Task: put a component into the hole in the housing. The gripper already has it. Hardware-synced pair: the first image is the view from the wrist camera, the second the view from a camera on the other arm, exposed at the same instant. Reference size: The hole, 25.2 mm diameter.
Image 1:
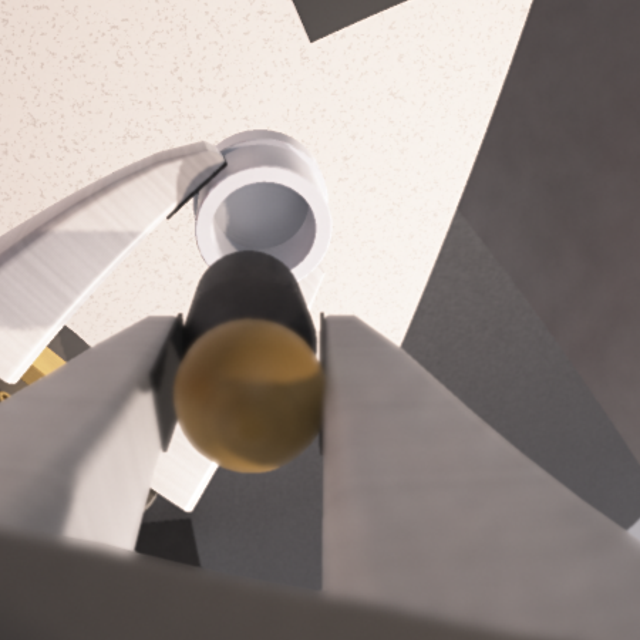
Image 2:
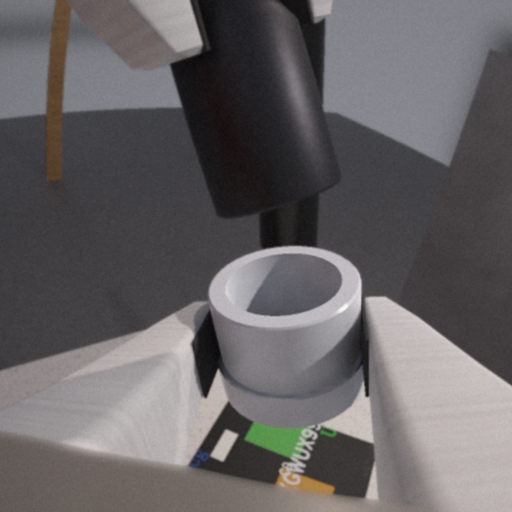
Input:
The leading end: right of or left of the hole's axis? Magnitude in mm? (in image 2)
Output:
right, 1 mm
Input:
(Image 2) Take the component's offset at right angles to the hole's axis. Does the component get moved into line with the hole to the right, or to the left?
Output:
left
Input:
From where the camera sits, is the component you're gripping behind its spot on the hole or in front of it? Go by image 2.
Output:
In front
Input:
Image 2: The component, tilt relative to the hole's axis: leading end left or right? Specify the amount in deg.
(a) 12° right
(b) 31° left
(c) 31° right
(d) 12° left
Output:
a
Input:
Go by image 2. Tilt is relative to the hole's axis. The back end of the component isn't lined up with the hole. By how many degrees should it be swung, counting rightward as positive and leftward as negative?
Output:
+12°
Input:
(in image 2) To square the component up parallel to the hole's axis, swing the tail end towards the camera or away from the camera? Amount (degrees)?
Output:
towards, 12°
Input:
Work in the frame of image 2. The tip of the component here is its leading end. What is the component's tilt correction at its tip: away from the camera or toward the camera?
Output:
The tip needs 12° away from the camera.
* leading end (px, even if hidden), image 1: [248, 303]
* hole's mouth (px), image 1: [263, 231]
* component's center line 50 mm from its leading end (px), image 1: [250, 396]
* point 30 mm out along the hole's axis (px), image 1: [271, 294]
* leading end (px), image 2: [279, 196]
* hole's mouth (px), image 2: [283, 281]
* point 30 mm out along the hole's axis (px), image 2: [269, 142]
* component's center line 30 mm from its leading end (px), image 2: [231, 33]
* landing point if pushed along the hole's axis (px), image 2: [290, 301]
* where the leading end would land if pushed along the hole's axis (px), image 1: [245, 256]
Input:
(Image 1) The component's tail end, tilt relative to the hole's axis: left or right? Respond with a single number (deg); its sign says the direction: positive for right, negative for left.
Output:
0
